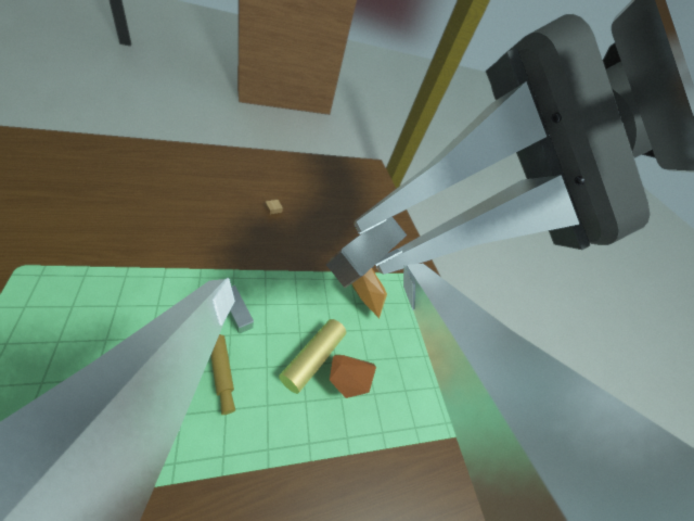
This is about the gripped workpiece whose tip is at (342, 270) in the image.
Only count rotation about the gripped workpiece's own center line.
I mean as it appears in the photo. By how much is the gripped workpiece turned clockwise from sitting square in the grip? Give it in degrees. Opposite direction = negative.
-15

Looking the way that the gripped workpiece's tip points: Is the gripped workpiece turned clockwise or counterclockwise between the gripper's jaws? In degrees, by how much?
Clockwise, 15 deg
